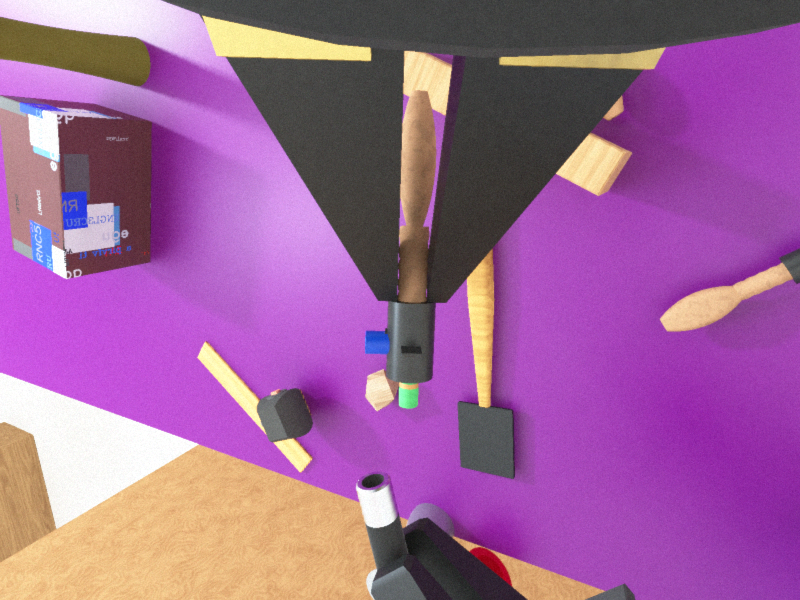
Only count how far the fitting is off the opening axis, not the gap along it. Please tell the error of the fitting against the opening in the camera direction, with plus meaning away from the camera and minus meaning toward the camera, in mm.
+16.9 mm

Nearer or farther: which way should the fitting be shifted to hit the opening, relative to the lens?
Nearer

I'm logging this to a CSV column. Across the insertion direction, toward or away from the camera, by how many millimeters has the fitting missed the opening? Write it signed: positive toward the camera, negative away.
-16.9

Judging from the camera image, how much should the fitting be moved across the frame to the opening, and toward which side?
11.5 mm toward the left

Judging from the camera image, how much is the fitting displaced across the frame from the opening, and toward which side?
11.5 mm toward the right

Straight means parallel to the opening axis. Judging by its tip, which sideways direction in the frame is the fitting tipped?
Left

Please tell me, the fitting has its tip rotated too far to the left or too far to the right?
Too far to the left.

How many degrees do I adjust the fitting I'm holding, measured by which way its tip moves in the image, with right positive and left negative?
13.7°
